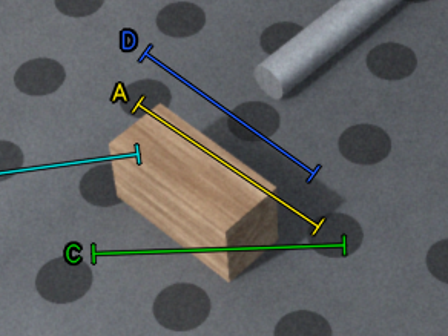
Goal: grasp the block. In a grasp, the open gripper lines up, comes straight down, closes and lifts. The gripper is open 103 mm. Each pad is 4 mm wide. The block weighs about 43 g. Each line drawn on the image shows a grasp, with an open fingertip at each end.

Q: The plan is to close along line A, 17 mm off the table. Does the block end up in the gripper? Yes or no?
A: No
